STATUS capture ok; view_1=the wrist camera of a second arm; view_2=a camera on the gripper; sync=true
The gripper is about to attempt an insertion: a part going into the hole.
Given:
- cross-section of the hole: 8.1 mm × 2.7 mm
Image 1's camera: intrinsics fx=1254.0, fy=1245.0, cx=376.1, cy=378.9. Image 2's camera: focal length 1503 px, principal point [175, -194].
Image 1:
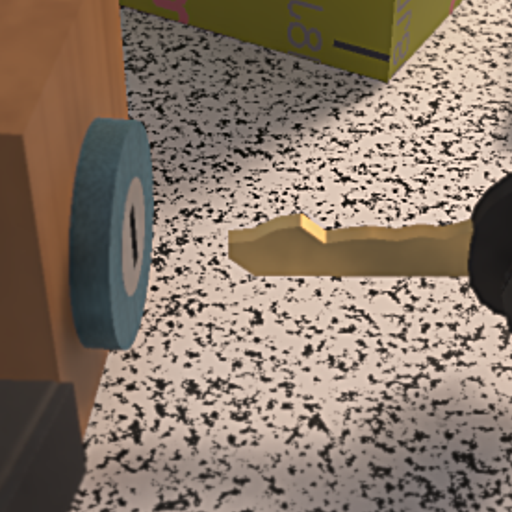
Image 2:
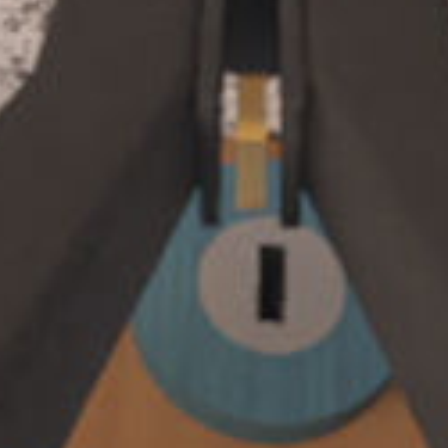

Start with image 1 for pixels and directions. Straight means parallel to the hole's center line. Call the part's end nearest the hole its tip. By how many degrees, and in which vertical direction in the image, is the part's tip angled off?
4° down
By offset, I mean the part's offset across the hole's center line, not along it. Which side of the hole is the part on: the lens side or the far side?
the far side
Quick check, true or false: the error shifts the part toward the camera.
False
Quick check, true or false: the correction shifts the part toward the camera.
True
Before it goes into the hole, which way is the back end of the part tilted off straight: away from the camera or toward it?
The back end is tilted 2° away from the camera.
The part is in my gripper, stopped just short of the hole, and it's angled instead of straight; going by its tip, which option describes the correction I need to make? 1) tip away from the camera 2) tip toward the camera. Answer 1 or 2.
1
